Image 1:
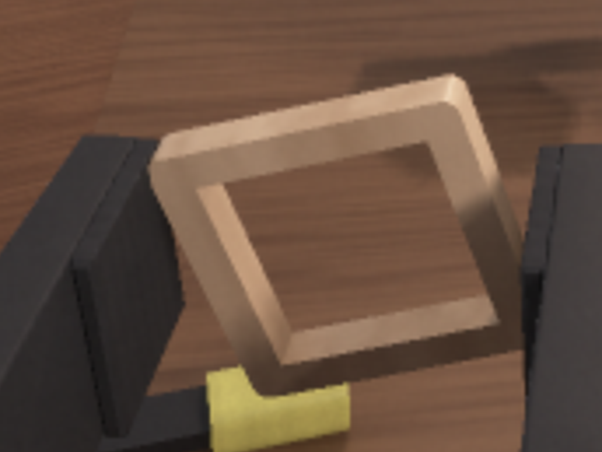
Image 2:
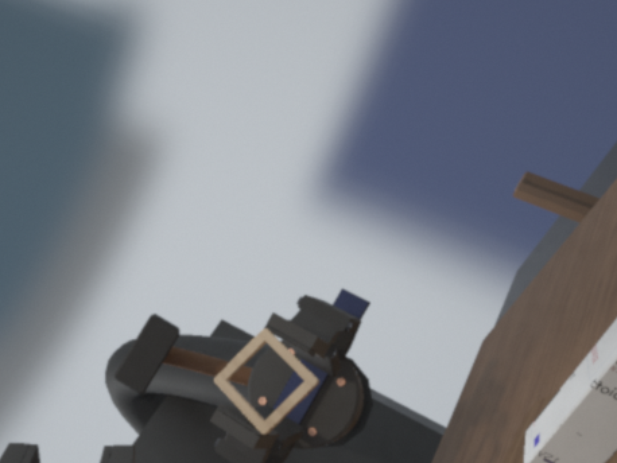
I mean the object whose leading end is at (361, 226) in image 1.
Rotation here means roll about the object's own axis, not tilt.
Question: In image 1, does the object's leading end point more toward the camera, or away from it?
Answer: Away
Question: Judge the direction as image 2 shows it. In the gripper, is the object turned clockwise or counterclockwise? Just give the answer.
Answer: Clockwise
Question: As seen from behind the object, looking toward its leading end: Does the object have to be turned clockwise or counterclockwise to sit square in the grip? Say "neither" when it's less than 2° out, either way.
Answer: Clockwise
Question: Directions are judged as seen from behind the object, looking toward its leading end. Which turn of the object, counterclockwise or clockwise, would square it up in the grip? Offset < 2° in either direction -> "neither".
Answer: Clockwise
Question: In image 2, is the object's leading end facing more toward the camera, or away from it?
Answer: Toward
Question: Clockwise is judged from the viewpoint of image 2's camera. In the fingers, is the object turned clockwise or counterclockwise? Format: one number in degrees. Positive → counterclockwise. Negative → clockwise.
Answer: -15
